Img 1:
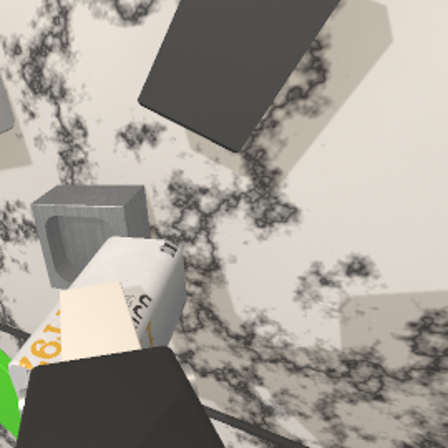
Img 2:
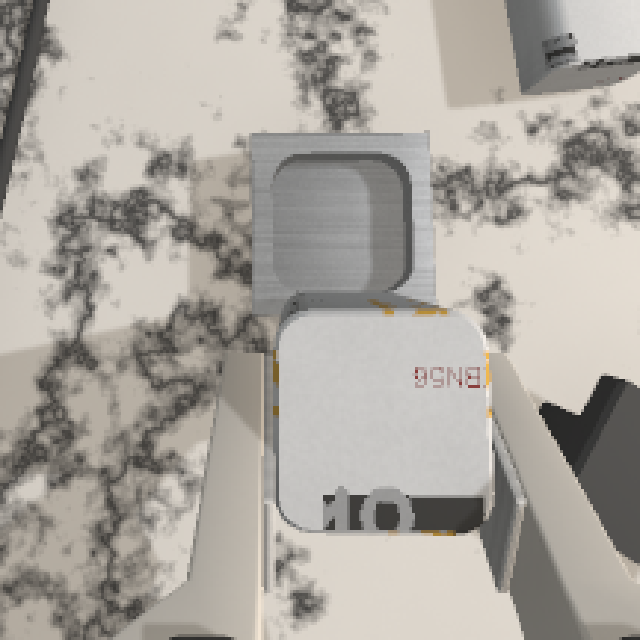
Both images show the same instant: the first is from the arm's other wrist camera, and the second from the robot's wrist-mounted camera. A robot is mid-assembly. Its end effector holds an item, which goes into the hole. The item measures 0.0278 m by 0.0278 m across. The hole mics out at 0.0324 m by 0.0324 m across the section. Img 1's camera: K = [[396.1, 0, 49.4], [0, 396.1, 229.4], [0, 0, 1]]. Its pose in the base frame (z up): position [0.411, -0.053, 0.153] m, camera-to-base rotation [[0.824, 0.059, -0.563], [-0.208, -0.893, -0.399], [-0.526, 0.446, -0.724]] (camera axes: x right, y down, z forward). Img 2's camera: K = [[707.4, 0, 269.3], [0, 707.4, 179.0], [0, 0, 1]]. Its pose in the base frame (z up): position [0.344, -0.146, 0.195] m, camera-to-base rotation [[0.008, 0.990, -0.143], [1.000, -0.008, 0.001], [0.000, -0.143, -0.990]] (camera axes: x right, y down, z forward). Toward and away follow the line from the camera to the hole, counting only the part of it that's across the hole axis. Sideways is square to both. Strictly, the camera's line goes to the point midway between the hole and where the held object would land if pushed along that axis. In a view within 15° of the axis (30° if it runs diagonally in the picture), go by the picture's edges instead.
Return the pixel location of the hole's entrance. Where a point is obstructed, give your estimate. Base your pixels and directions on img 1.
(82, 252)
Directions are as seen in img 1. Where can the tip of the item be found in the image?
(145, 271)
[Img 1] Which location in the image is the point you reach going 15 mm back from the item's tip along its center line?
(130, 296)
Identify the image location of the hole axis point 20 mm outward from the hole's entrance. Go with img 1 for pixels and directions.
(57, 278)
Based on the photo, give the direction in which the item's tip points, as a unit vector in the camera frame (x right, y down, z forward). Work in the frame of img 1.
[0.50, -0.48, 0.72]
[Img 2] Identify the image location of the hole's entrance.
(342, 222)
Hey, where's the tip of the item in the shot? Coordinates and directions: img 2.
(347, 357)
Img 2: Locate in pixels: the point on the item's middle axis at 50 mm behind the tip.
(371, 402)
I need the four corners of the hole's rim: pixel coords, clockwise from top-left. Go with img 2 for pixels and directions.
(271, 153), (410, 152), (415, 292), (272, 294)
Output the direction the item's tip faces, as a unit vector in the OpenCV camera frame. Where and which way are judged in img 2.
[0.04, 0.12, 0.99]
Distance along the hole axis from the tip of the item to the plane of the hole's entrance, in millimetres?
8 mm
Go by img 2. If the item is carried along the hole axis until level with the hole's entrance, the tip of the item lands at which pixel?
(343, 354)
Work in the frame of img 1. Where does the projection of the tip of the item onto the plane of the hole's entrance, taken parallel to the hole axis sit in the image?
(152, 260)
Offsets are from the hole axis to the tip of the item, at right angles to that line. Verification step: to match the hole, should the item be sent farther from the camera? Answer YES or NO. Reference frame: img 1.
YES
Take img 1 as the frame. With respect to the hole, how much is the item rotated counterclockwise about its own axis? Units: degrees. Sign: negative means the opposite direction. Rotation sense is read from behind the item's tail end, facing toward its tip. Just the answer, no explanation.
0
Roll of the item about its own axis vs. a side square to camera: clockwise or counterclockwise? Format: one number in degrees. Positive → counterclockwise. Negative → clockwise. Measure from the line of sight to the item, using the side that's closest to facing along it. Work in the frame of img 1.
30
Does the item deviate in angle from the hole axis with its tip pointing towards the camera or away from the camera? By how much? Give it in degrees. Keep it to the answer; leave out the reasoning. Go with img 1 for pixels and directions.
Towards, 1°
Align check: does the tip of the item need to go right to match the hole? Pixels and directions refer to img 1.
No
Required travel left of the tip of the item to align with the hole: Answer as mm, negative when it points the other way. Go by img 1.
23
